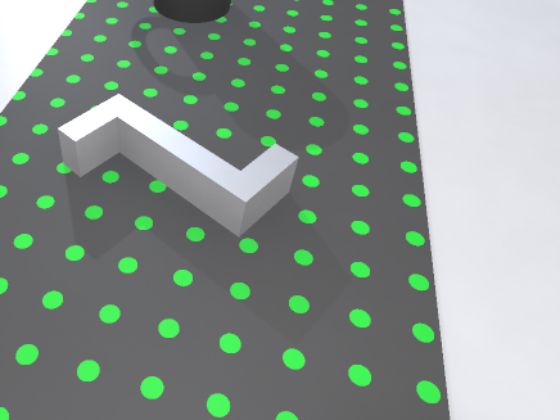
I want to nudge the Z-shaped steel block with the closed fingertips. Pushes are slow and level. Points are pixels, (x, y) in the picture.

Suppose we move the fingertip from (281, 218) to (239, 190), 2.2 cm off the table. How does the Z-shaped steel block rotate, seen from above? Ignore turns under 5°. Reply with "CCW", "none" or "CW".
none
